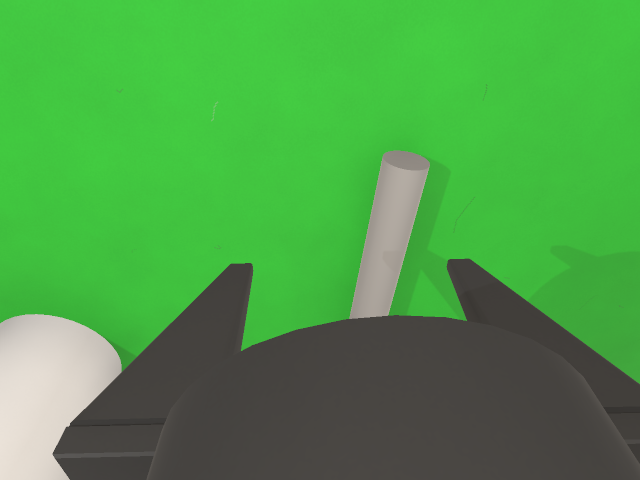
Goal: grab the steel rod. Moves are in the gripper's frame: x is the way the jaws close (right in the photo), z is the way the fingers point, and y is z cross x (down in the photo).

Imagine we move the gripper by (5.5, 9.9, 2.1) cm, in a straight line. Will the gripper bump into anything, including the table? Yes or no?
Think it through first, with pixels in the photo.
Path of the gripper's tip: (350, 265) to (457, 402)
Height above the table: 7.8 cm to 5.7 cm
Nothing is in the way.
Answer: No
